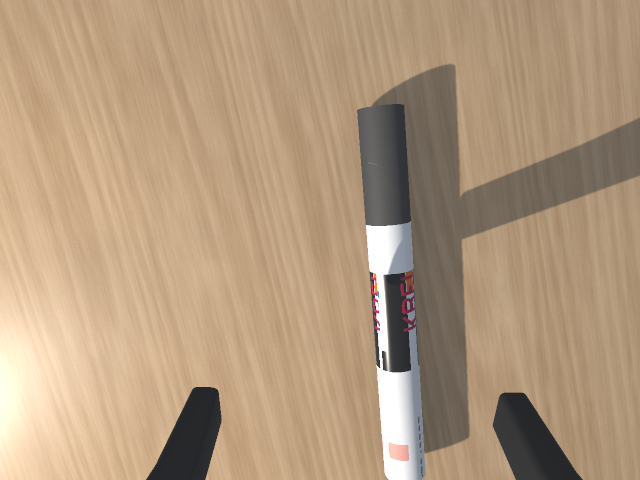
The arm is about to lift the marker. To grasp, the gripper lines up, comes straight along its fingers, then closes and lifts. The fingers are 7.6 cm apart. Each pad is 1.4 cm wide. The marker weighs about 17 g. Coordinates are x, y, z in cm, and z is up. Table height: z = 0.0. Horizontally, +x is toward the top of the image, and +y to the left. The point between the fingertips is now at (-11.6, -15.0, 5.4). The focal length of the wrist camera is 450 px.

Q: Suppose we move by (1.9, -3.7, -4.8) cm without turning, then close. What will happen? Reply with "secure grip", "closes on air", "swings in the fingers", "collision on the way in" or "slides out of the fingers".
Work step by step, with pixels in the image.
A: Open fingertips: (345, 290) and (549, 293)
Their height above the table: 0.7 cm
Way in: clear.
The fingers overlap it by 1.1 cm from their tips.
Width at the pads: 1.5 cm
Once gripped, the pads press on it head-on.
Weight: about 17 g
Center of mass: (393, 301)
The pads can hold that.
Answer: secure grip
